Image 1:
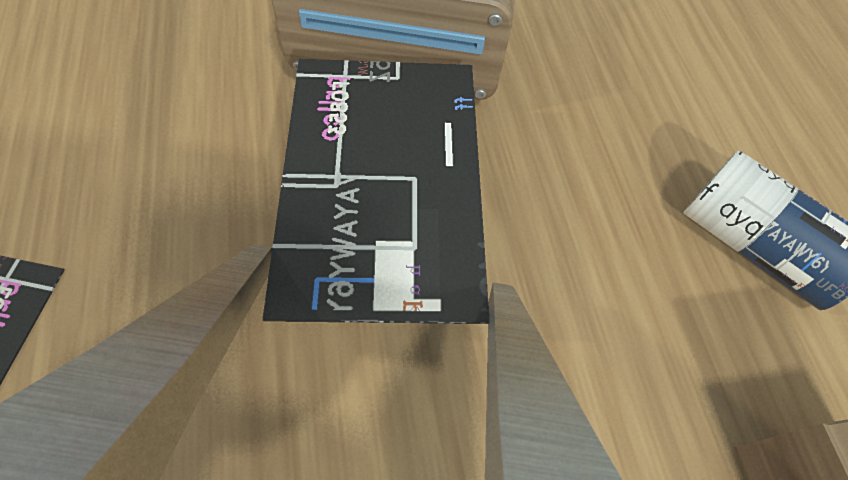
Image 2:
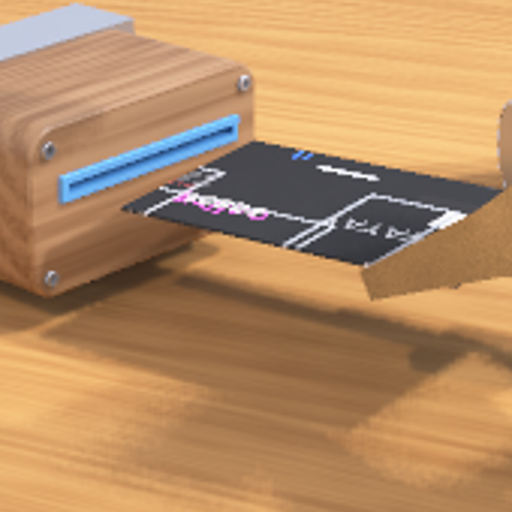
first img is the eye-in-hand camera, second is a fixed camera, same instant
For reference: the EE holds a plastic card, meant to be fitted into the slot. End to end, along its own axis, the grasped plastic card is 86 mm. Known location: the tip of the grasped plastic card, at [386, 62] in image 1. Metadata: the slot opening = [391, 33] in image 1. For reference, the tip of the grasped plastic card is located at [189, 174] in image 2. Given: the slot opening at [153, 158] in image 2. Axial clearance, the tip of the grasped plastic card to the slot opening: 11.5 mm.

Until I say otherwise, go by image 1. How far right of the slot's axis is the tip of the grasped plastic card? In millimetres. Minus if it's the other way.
0.7
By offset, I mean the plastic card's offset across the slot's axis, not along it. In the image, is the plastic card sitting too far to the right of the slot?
Yes
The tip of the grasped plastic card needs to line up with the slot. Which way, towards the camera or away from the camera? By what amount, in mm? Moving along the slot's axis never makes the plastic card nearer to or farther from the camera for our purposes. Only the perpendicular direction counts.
Towards, 1.2 mm
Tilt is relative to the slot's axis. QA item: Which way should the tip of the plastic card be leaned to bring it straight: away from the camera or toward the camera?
The tip should be leaned 2° toward the camera.
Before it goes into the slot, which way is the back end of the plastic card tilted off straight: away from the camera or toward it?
The back end is tilted 2° toward the camera.
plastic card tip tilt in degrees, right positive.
-9
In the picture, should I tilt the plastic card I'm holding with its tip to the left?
No
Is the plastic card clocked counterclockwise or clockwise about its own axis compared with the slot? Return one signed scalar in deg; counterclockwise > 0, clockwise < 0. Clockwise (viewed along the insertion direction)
0
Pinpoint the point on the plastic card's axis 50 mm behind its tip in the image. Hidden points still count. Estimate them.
[381, 196]
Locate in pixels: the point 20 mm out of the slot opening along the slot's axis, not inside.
[379, 79]
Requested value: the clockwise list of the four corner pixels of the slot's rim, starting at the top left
[305, 17], [477, 43], [476, 49], [306, 23]
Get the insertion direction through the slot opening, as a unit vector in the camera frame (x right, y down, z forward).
[0.15, -0.87, 0.47]
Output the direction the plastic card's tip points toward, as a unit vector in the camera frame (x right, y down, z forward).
[-0.01, -0.88, 0.48]
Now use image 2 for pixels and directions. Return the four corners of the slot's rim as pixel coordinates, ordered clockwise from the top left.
[68, 184], [233, 124], [233, 134], [69, 193]
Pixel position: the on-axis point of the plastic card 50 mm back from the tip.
[373, 213]
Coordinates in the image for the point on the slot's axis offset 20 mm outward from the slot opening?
[214, 177]
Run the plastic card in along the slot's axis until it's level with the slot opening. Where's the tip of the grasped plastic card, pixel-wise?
[155, 162]
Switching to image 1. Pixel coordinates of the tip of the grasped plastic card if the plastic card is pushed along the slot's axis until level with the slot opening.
[392, 36]
